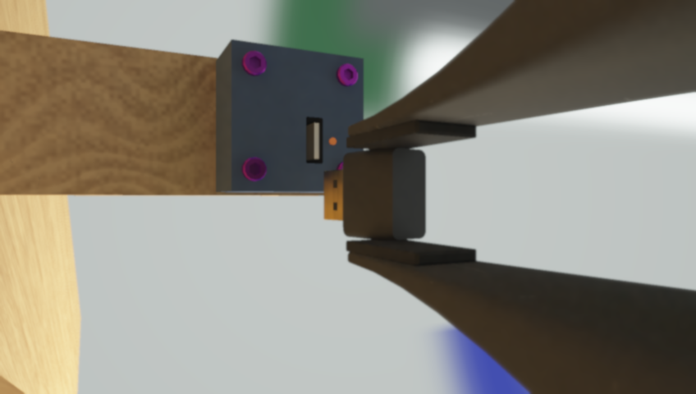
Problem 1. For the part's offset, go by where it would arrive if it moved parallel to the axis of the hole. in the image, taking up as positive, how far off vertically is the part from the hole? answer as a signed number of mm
-14.6 mm
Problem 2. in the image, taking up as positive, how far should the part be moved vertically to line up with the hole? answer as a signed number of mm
+14.6 mm
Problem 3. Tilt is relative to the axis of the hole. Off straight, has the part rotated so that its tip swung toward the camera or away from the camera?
Toward the camera
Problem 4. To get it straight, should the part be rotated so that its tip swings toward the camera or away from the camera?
Away from the camera
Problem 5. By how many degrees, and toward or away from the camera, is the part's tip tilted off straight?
8 degrees, toward the camera.
